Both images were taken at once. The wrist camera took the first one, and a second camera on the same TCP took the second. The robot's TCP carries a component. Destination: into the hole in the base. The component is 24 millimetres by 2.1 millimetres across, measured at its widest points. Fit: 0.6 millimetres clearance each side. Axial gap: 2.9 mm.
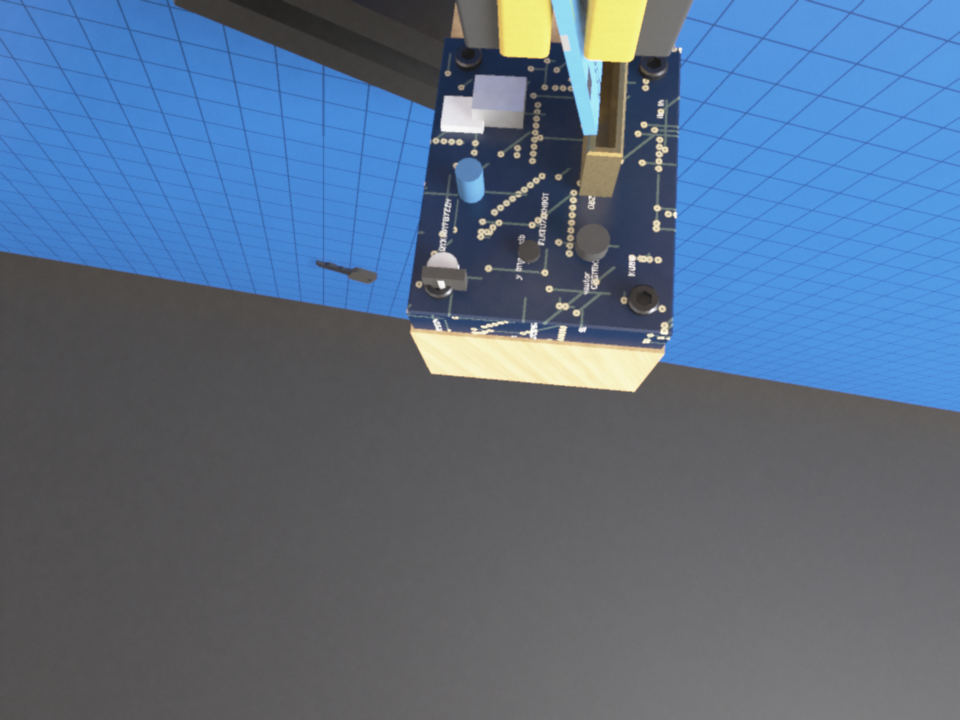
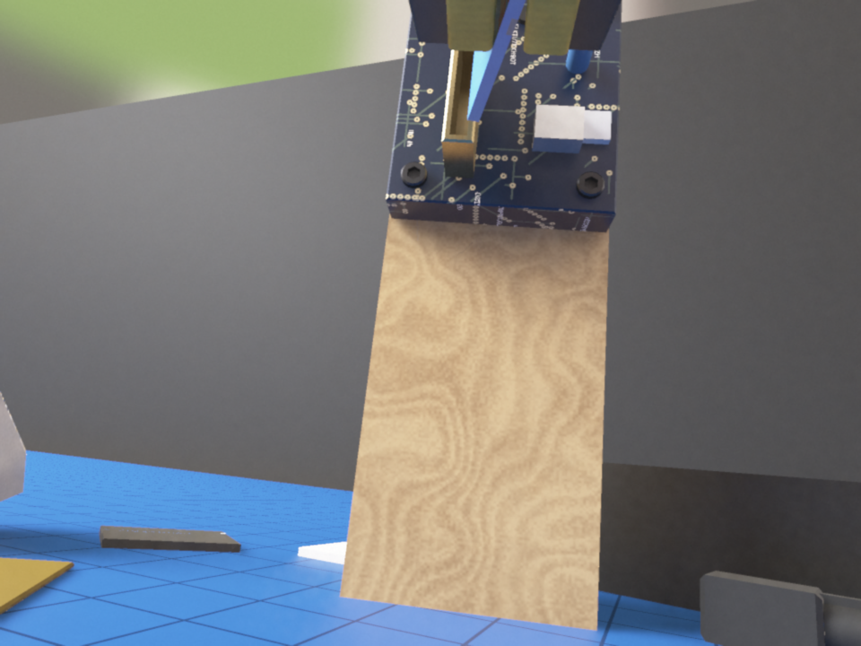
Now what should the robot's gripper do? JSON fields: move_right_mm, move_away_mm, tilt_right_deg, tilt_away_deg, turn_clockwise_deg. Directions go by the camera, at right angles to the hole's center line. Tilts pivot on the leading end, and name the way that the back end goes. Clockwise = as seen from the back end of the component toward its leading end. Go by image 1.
{"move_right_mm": 2.7, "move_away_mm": 0.2, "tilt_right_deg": 12, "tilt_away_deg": 5, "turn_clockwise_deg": 0}
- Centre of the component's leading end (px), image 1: [595, 69]
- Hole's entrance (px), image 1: [609, 82]
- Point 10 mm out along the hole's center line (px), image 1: [618, 40]
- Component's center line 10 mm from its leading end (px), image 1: [588, 28]
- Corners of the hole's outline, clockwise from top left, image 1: [603, 20], [622, 21], [615, 148], [595, 147]
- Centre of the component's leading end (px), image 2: [478, 67]
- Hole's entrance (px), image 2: [464, 76]
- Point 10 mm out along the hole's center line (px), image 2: [463, 39]
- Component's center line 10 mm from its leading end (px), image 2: [491, 26]
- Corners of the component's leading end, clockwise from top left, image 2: [478, 15], [488, 17], [478, 122], [467, 120]
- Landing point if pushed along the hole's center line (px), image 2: [478, 77]
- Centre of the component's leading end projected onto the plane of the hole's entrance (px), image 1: [593, 81]
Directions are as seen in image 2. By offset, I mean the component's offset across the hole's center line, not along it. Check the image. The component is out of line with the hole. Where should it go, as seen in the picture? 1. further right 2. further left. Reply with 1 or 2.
2
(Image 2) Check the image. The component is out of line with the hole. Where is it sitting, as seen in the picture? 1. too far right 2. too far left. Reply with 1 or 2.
1
